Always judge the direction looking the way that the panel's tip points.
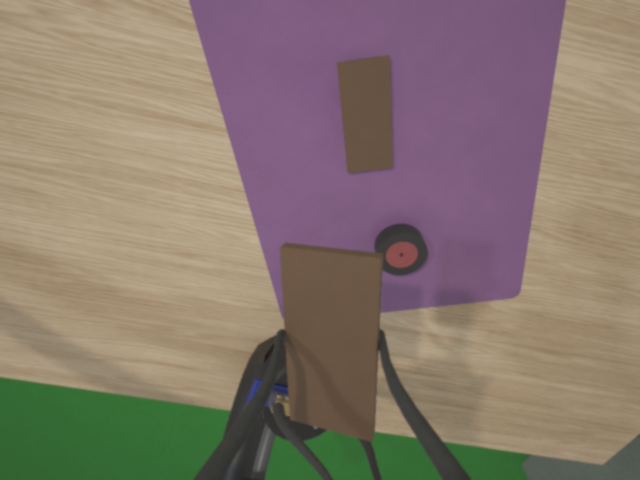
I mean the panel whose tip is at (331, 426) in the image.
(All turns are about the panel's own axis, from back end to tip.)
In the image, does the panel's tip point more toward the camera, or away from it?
Away

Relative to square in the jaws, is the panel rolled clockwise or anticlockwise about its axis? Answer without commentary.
Clockwise
